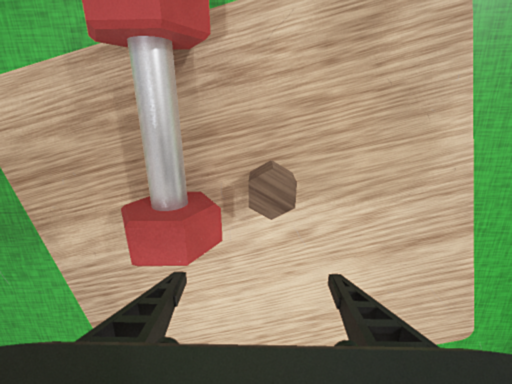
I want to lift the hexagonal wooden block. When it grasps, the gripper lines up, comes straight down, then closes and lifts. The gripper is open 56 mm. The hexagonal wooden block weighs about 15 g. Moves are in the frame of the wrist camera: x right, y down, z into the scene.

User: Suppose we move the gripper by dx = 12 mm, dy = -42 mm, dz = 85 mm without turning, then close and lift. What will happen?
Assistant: It's held firmly, and lifts cleanly.

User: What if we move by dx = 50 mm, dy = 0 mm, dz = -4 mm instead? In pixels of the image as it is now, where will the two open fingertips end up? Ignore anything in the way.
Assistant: [313, 280] and [460, 282]

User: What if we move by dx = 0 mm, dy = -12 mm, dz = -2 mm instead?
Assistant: [185, 248] and [328, 250]

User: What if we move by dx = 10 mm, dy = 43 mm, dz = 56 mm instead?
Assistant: [227, 318] and [319, 320]
